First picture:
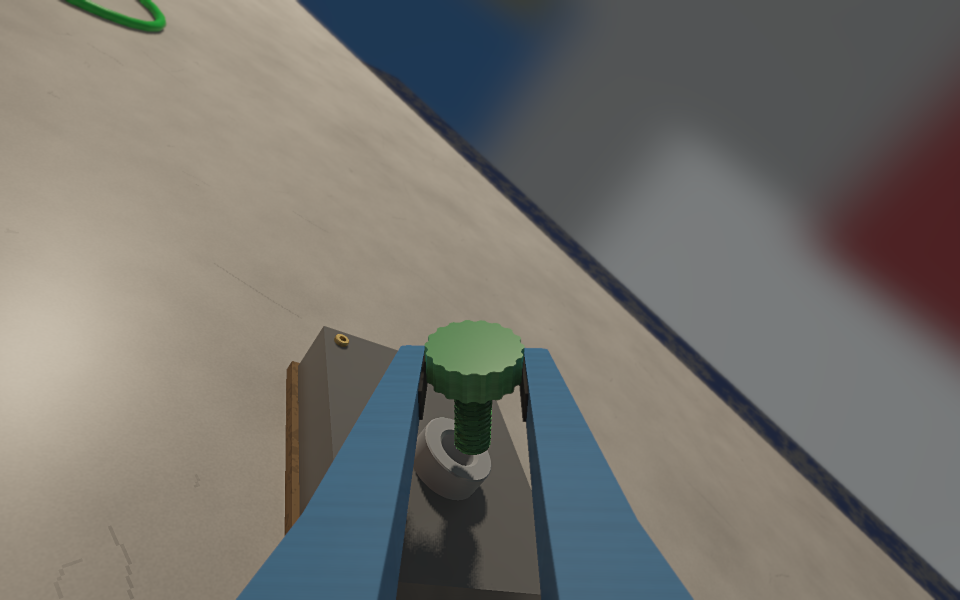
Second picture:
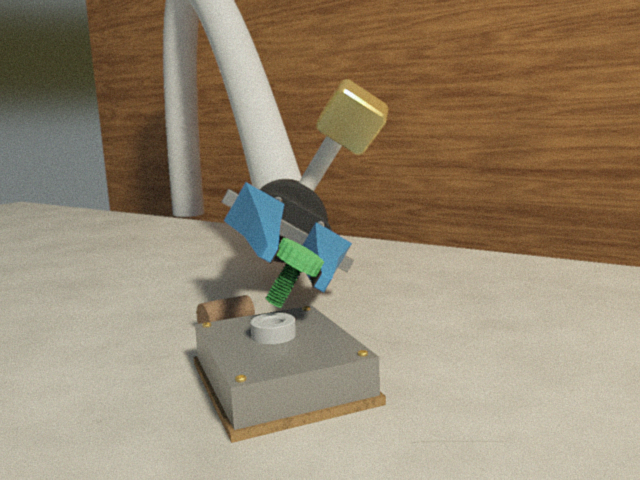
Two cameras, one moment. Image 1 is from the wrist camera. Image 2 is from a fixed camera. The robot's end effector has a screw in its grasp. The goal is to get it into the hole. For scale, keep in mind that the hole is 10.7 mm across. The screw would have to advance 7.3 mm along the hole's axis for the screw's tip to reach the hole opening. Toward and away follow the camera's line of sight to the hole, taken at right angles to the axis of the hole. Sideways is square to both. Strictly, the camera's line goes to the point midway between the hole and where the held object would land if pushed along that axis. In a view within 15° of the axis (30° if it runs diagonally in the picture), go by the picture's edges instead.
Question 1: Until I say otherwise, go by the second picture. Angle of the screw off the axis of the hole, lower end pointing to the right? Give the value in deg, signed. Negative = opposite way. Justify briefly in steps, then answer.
Lower end at (273, 302)
30 mm back along its center line: (302, 251)
If it were straight, that would be at (269, 244)
The difference has a component of 32.9 px to the right
At about 2.02 px/mm, that's 32.9 / 2.02 = 16.3 mm
Its back end leans asin(16.3 / 30) = 33° that way, so its lower end points to the left
Answer: -33

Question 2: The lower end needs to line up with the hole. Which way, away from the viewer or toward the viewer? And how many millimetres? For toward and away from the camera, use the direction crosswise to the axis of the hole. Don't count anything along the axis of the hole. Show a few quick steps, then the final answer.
The second picture: lower end at (273, 302), hole at (272, 319)
The first picture: lower end at (472, 442), hole at (459, 447)
Let g be the gap along the axis, d the offset away from the second picture's camera, and s the offset to the right in the second picture
s ≈ 0.7 mm
In the second picture it looks 8.6 mm out along the axis: 0.94 g + 0.33 d = 8.6
In the first picture it looks 3.1 mm out along the axis: 0.82 g - 0.51 d - 0.25 s = 3.1
Solving: g = 7.3 mm, d = 5.3 mm
Answer: 5.3 mm toward

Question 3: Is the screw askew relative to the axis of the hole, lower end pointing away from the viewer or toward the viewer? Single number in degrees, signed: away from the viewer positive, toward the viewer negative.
-1
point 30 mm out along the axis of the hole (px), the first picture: (523, 373)
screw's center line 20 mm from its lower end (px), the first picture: (473, 382)
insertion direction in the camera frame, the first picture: [-0.56, 0.74, 0.37]
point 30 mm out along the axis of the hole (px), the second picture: (269, 261)
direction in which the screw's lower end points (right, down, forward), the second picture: [-0.51, 0.86, 0.10]
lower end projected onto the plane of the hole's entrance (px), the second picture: (273, 316)
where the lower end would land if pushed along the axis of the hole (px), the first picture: (457, 460)
